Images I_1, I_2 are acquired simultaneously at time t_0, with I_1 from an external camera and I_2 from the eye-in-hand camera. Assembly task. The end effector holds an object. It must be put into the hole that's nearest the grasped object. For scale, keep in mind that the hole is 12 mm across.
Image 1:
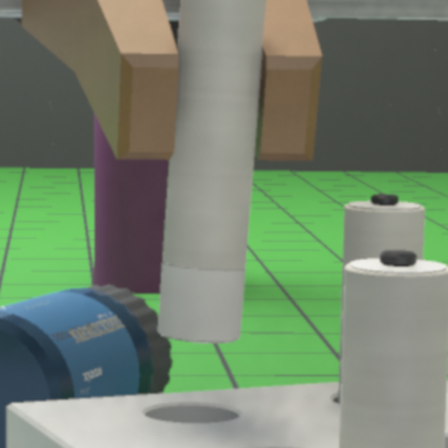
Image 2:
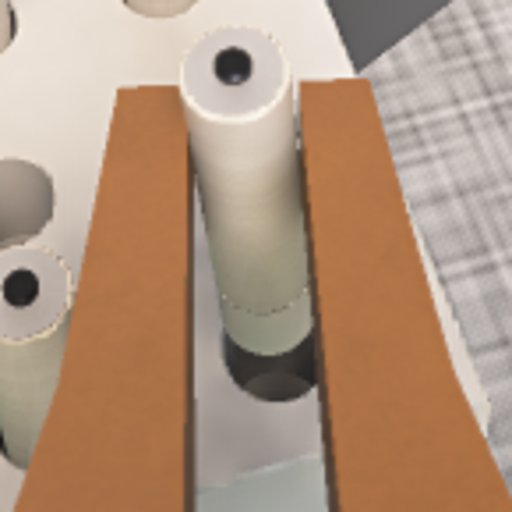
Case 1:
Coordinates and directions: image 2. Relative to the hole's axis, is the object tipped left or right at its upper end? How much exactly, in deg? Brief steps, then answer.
Bottom at (268, 308)
30 mm back along its center line: (246, 155)
If it were straight, that would be at (263, 151)
The difference has a component of 17.7 px left
At about 10.22 px/mm, that's 17.7 / 10.22 = 1.7 mm
Its upper end leans asin(1.7 / 30) = 3° that way, so its bottom points right
=> 3 deg left

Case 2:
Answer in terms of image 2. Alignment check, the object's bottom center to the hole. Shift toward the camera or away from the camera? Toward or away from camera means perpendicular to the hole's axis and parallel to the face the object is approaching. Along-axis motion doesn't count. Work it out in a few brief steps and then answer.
Image 2: bottom at (268, 308), hole at (276, 346)
Image 1: bottom at (198, 337), hole at (192, 412)
Let g be the gap along the axis, d the offset away from image 2's camera, and s the offset to the right in image 2
s ≈ -0.8 mm
In image 2 it looks 3.7 mm out along the axis: 0.45 g + 0.89 d = 3.7
In image 1 it looks 9.5 mm out along the axis: 0.98 g - 0.21 d - 0.02 s = 9.5
Solving: g = 9.5 mm, d = -0.7 mm
=> away
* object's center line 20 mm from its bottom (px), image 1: (210, 179)
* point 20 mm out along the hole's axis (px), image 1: (194, 255)
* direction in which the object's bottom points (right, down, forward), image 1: [-0.07, 0.99, 0.15]
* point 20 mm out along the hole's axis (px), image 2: (273, 251)
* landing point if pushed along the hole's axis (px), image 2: (269, 352)
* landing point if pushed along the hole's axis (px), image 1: (197, 411)

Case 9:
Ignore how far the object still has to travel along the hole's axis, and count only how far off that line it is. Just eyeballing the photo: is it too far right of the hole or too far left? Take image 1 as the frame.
It's too far right.
